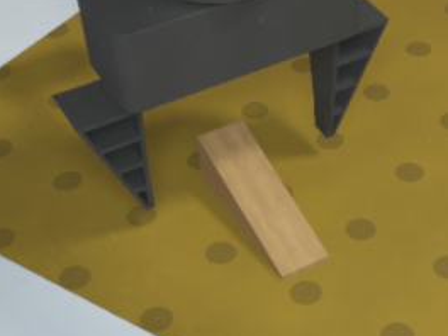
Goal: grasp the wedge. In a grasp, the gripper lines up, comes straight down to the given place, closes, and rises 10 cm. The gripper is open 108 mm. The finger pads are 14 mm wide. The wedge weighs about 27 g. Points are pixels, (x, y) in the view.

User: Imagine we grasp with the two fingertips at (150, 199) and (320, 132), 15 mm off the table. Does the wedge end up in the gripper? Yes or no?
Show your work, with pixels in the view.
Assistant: Way in: clear.
The fingers overlap it by 12 mm from their tips.
Width at the pads: 28 mm
Once gripped, the pads press on it head-on.
Weight: about 27 g
Center of mass: (250, 189), 17 mm horizontally from the middle of where it's gripped
The pads can hold that.
Answer: Yes
